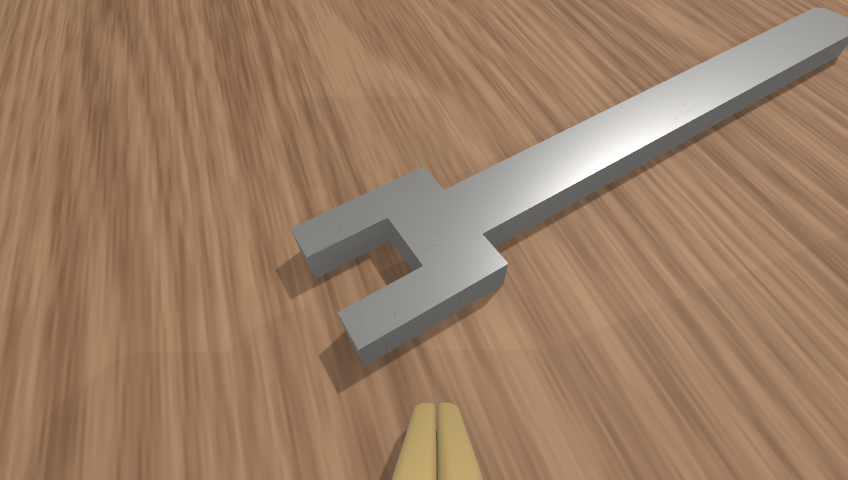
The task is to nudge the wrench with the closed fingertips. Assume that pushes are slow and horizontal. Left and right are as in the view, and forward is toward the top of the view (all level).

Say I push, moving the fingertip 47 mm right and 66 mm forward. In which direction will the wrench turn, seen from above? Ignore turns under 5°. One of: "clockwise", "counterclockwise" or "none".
none
